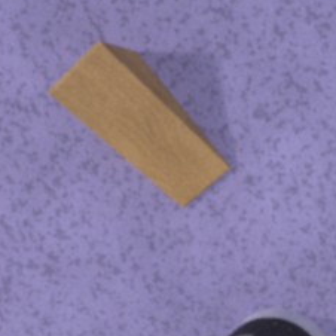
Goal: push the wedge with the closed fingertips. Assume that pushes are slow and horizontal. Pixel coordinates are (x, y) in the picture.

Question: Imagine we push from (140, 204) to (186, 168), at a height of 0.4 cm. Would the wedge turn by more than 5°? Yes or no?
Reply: Yes

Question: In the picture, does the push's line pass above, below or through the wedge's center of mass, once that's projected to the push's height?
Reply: Below it

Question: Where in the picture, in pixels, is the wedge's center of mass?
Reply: (137, 116)

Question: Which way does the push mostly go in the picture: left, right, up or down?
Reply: right
